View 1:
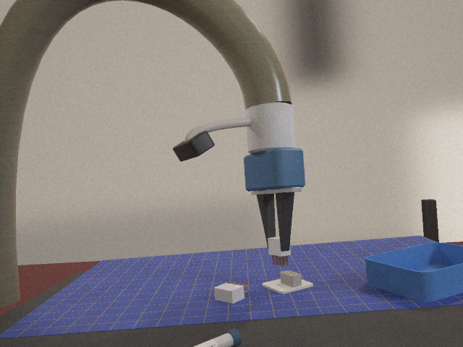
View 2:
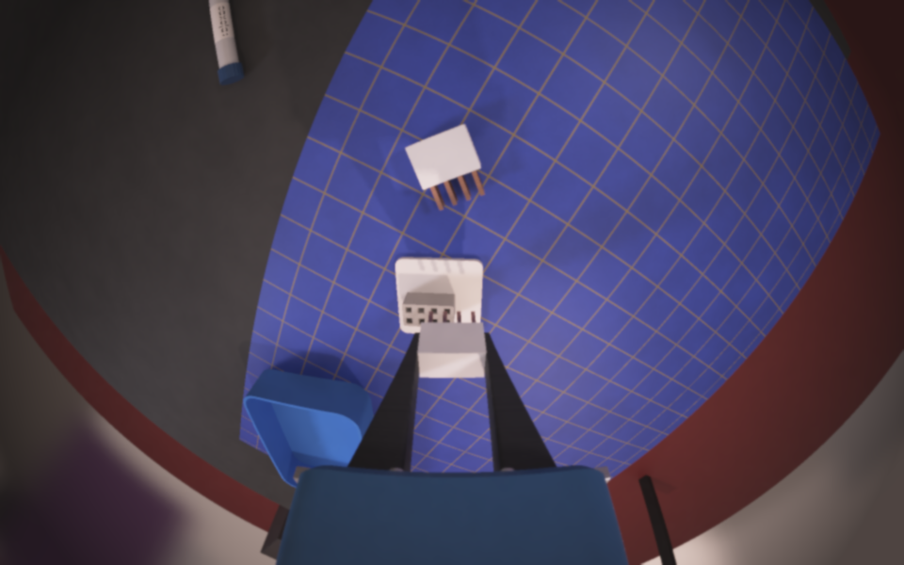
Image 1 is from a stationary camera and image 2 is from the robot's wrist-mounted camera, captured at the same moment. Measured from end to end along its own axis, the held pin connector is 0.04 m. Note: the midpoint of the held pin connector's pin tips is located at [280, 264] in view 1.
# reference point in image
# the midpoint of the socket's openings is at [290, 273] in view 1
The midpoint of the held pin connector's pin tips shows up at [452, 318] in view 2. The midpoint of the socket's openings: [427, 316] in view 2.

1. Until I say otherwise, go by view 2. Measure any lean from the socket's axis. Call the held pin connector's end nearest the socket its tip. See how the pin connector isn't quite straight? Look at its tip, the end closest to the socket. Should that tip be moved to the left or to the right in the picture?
Right
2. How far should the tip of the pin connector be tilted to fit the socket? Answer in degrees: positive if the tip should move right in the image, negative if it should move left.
+4.5°
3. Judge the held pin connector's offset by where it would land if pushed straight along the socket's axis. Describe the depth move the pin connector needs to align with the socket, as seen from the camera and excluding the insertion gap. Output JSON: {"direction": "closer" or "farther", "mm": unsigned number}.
{"direction": "farther", "mm": 8.5}
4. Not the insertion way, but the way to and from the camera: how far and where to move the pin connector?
8.5 mm farther from the camera
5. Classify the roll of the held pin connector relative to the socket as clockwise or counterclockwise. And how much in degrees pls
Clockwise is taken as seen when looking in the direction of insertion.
0.0°
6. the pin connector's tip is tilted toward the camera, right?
yes
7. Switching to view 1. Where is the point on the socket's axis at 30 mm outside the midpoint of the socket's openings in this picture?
[288, 252]
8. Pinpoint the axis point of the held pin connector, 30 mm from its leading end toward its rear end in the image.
[278, 244]
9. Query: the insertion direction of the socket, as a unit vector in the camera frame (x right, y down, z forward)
[0.08, 1.00, 0.03]
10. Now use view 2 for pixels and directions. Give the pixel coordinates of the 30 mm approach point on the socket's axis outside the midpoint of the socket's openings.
[420, 345]
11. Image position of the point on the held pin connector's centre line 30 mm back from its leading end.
[452, 353]
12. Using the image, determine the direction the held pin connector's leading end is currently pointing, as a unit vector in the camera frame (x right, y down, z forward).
[0.00, -0.51, 0.86]
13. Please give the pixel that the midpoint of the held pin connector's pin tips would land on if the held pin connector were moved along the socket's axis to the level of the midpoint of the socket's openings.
[453, 309]
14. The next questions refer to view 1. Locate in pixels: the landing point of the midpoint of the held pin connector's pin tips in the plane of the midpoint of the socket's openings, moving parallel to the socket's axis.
[280, 271]
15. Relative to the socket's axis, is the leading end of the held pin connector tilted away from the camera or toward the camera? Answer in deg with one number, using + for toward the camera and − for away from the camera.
5.2
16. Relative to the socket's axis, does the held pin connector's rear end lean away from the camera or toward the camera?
Away
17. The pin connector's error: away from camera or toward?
Away from the camera.
